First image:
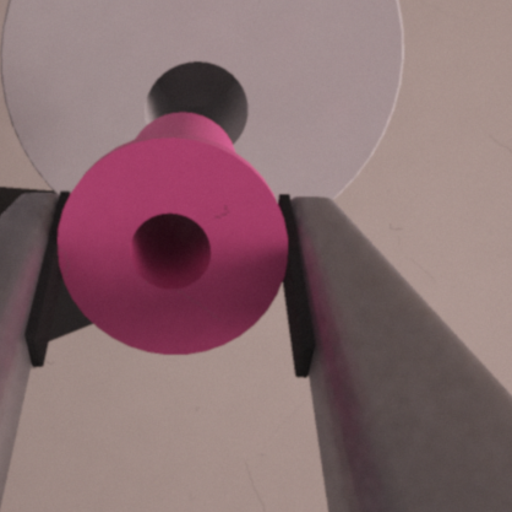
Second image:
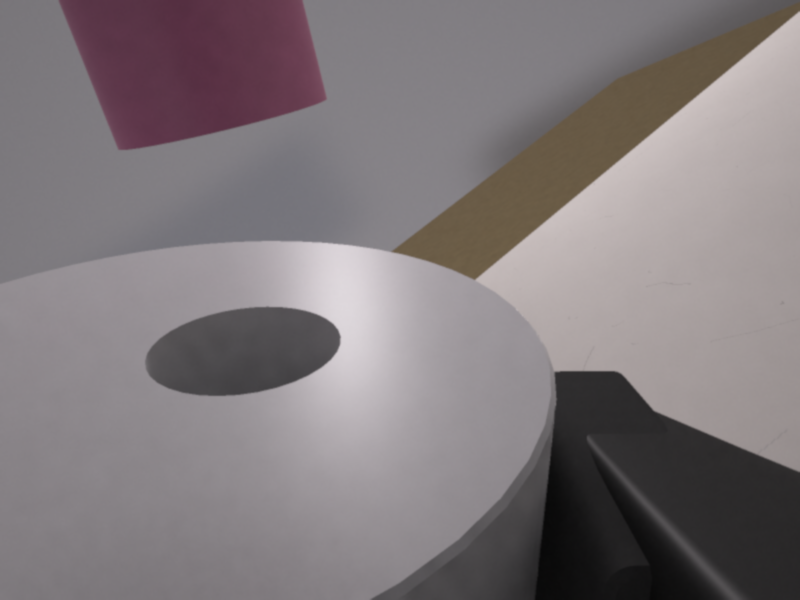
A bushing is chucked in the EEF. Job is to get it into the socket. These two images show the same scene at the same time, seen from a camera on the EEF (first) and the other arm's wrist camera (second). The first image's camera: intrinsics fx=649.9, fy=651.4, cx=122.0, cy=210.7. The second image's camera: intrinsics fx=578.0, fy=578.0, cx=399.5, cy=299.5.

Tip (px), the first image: (181, 167)
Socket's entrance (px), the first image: (196, 112)
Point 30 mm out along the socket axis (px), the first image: (197, 198)
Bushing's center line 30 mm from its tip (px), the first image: (171, 242)
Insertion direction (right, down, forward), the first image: [0.10, -0.46, 0.88]
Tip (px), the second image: (225, 122)
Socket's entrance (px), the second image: (246, 344)
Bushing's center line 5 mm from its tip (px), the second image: (201, 45)
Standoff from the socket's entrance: 18.4 mm
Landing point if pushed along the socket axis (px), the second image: (255, 355)
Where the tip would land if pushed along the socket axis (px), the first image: (183, 119)
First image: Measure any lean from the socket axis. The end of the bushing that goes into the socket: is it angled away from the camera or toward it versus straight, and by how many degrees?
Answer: Away from the camera, 11°
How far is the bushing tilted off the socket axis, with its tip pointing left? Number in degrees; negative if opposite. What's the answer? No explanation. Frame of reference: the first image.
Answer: -1
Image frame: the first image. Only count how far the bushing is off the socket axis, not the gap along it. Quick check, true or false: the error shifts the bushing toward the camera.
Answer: False
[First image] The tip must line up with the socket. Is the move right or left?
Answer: Right
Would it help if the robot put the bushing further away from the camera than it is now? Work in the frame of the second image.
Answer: Yes
